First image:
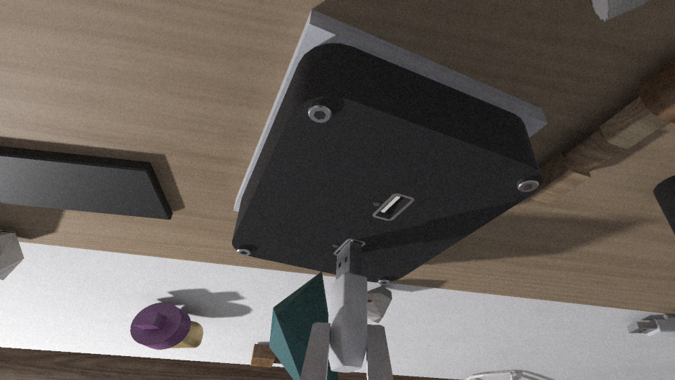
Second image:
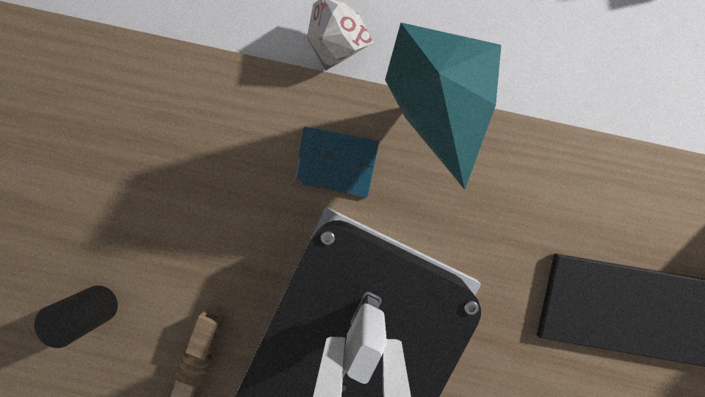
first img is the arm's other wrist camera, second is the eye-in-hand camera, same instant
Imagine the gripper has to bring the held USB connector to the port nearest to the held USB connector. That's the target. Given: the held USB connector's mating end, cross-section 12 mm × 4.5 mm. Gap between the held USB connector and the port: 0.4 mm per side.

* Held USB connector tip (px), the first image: (349, 248)
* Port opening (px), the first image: (349, 248)
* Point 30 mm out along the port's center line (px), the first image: (346, 335)
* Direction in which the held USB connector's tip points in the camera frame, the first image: [0.04, -0.82, 0.57]
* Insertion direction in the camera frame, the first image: [0.04, -0.82, 0.57]
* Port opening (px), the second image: (366, 311)
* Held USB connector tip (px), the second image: (366, 311)
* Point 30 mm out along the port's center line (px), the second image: (365, 348)
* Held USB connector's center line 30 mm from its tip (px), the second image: (364, 348)
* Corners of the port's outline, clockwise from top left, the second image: (367, 293), (379, 299), (364, 329), (352, 323)
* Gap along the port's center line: 0.2 mm
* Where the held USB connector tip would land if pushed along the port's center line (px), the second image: (366, 311)
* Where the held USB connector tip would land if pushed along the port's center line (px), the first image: (349, 248)
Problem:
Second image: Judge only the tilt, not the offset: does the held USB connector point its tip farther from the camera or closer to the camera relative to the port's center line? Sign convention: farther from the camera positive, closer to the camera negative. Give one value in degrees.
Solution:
0
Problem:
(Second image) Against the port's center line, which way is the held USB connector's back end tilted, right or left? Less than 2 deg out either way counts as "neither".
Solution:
neither
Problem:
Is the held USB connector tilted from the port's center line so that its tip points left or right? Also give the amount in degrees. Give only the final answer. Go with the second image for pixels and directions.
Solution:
0 deg
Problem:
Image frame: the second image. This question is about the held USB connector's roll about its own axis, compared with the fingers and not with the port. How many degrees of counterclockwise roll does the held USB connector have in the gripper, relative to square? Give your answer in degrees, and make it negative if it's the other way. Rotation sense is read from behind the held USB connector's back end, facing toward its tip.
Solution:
-24
